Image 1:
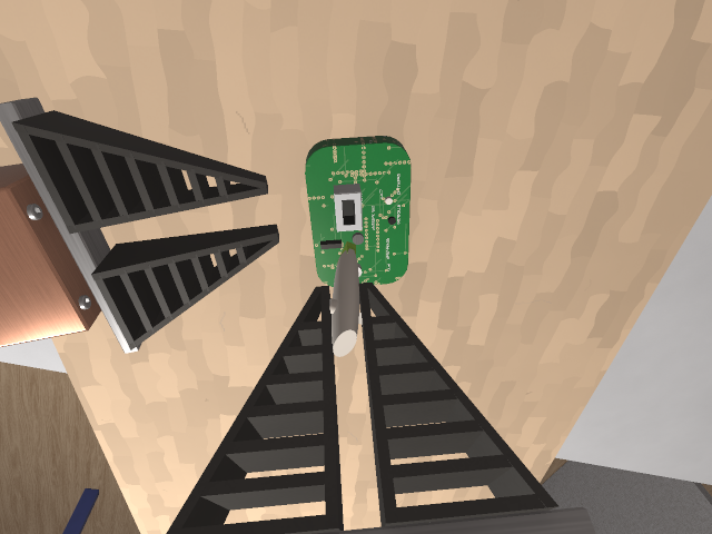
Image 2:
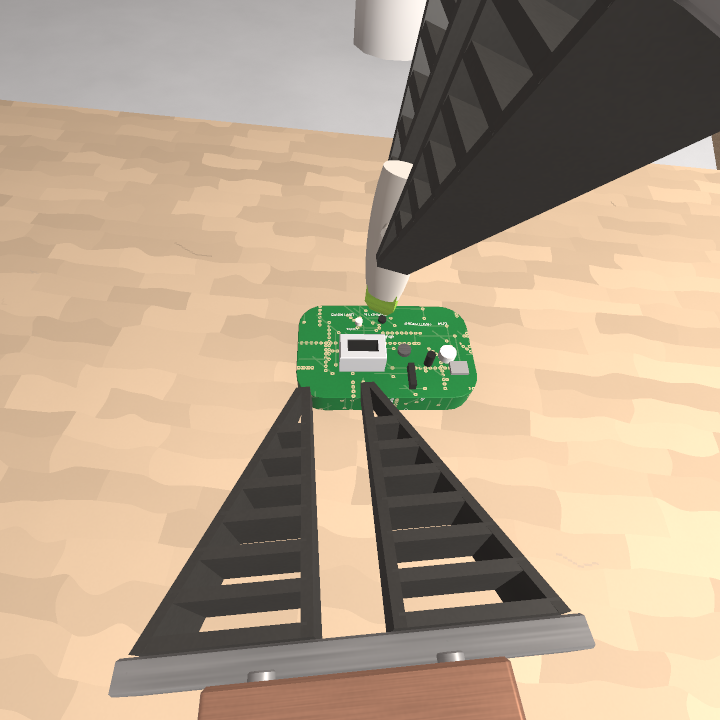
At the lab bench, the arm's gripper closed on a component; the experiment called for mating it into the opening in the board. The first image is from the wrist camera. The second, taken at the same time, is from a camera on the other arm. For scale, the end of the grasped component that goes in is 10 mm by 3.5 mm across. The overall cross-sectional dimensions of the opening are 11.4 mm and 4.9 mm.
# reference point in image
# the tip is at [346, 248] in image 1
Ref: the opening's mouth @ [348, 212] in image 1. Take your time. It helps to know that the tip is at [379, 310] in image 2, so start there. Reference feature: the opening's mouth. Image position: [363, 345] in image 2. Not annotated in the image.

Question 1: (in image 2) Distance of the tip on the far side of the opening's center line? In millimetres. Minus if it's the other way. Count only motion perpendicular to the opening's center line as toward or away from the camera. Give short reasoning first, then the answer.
Image 2: tip at [379, 310], opening at [363, 345]
Image 1: tip at [346, 248], opening at [348, 212]
Let g be the gap along the axis, d the offset away from image 2's camera, and s the offset to the right in image 2
s ≈ 3.9 mm
In image 2 it looks 12.3 mm out along the axis: 0.57 g + 0.82 d - 0.02 s = 12.3
In image 1 it looks -2.6 mm across the axis (right is positive): 0.97 d - 0.23 s = -2.6
Solving: g = 24.2 mm, d = -1.8 mm
So: -1.8
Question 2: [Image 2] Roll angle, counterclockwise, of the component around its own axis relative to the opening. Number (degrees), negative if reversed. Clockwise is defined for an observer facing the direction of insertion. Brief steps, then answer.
Across its tip, its midline runs from [371, 306] to [387, 313]
Matched to the opening, that would run from [370, 310] to [388, 310]
So it's rolled about 26° clockwise
So: -26
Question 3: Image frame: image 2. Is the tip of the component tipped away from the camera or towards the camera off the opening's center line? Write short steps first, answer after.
If it were straight, the component would be seen about 40° from end-on
It's seen about 37° from end-on
Its back end leans 40 - 37 = 3° towards the camera, so its tip points away from the camera
So: away
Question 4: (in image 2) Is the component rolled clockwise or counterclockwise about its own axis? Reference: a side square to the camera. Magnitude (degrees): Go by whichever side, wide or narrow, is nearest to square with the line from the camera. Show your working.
Across its tip, its midline runs from [371, 306] to [387, 313]
Square to the camera, that would run from [370, 308] to [388, 311]
So it's rolled about 14° clockwise
So: clockwise, 14 degrees
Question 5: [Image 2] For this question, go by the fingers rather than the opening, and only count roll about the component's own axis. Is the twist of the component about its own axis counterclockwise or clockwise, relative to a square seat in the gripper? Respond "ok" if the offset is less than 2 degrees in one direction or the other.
clockwise
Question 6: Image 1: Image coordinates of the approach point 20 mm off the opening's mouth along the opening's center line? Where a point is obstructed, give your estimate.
[351, 234]
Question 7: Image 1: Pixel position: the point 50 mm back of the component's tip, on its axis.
[344, 340]
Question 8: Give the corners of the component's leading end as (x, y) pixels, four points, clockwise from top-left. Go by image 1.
[347, 241], [352, 243], [345, 255], [340, 253]
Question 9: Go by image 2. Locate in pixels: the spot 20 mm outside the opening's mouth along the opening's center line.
[367, 312]
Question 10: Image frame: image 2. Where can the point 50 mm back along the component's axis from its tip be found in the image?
[405, 175]
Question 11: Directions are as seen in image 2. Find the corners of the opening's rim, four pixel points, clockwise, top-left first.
[348, 340], [377, 340], [378, 350], [348, 350]
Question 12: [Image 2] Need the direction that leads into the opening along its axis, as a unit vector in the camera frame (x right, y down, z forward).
[-0.04, 0.53, 0.85]
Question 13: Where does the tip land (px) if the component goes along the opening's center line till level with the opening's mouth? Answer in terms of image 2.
[372, 350]
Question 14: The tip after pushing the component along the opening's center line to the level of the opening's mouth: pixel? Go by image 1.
[343, 220]
